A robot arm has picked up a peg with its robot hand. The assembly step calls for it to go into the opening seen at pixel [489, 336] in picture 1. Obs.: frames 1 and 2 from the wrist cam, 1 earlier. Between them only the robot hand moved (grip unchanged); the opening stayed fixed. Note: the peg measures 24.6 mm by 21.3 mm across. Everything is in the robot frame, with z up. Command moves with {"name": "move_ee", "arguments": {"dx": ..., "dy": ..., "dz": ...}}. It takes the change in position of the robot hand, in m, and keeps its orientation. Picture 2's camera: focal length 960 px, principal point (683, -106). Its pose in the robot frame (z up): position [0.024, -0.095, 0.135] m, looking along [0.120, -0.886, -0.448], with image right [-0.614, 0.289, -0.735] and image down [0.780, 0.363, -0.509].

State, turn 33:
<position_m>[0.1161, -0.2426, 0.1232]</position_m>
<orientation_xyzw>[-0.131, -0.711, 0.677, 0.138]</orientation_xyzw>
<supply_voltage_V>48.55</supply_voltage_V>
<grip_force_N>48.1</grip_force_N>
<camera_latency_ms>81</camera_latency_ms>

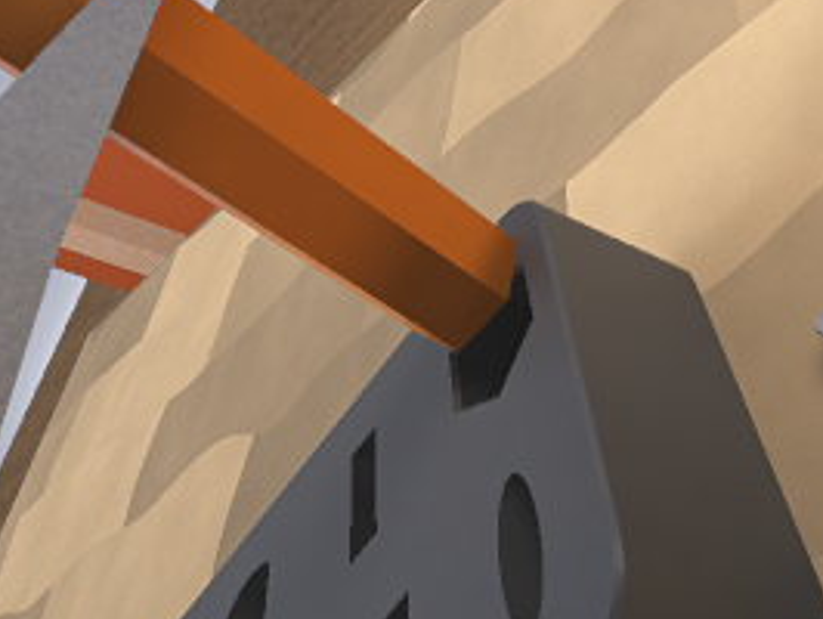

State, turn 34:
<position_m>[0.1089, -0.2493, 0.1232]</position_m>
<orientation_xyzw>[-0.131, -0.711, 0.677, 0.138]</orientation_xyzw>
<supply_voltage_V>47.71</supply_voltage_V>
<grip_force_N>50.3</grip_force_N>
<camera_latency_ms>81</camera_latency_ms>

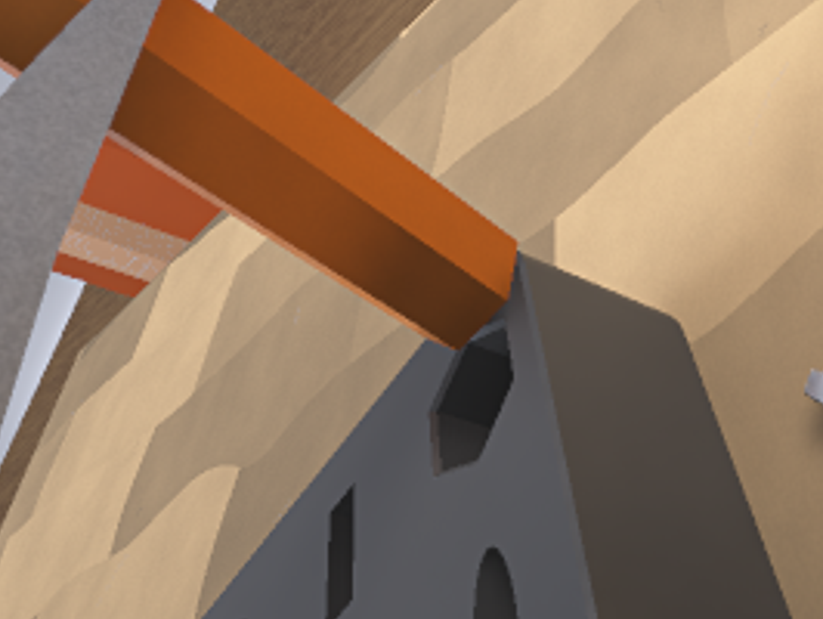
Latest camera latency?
81 ms
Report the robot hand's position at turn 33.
[0.1161, -0.2426, 0.1232]
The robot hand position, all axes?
[0.1089, -0.2493, 0.1232]
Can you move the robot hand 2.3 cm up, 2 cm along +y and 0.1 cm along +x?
{"name": "move_ee", "arguments": {"dx": 0.0010, "dy": 0.0200, "dz": 0.0230}}
